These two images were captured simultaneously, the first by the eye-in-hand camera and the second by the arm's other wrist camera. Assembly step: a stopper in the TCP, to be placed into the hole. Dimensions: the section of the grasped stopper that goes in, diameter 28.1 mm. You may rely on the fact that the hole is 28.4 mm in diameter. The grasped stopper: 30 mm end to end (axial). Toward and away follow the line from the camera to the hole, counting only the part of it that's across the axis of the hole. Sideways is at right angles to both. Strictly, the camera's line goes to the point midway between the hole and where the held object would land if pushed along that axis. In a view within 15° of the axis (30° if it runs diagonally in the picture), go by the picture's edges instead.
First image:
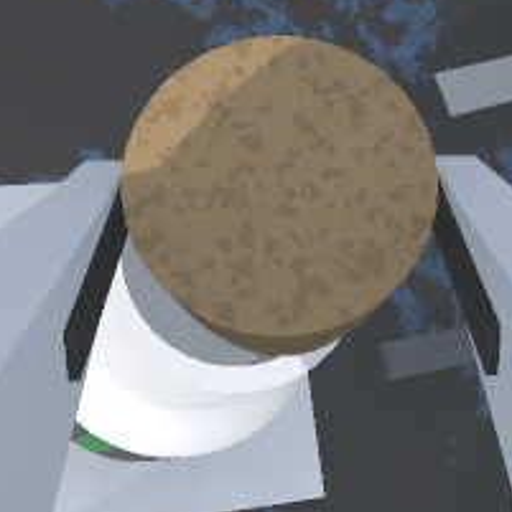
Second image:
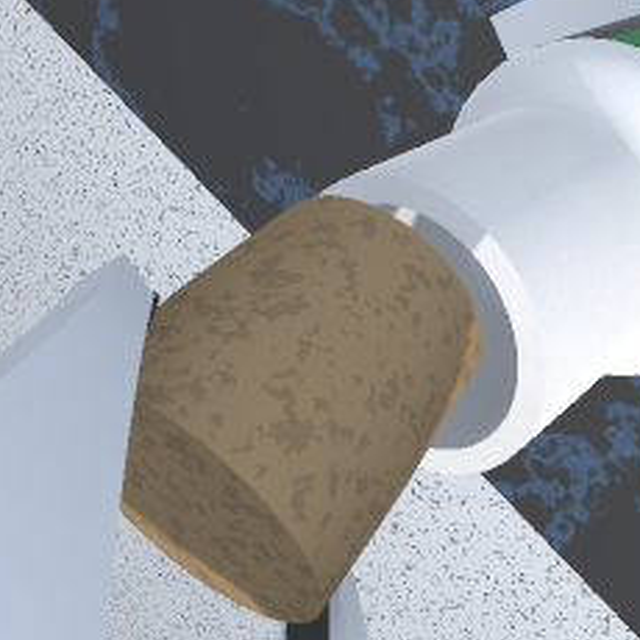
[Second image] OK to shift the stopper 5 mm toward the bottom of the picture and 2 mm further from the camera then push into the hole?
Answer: No. Tilt the stopper's back end 14° toward the top of the picture and 6° nearer to the camera, pivoting on its leading end. Then make that move, and guide it straight in.
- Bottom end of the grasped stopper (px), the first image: (280, 252)
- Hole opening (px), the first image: (233, 251)
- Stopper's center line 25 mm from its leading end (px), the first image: (279, 192)
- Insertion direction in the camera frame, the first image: [-0.26, 0.34, 0.91]
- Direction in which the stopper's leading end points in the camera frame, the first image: [0.01, 0.36, 0.93]
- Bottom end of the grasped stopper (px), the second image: (373, 299)
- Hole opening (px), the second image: (405, 331)
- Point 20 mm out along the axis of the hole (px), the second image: (271, 416)
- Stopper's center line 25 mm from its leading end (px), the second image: (218, 471)
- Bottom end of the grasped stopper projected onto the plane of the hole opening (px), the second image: (395, 286)
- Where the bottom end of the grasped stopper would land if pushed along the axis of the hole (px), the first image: (272, 258)
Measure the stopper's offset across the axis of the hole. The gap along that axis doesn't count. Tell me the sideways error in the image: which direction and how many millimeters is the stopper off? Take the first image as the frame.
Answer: Right, 5 mm
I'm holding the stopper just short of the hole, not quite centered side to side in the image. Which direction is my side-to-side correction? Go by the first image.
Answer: Leftward.
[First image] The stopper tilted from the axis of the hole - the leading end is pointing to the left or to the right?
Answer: Right
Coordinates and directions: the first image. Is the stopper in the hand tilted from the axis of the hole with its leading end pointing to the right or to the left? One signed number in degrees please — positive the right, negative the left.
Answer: 16
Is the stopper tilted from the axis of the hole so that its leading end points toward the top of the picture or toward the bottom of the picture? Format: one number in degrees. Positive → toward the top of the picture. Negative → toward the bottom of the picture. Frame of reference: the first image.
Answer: -1
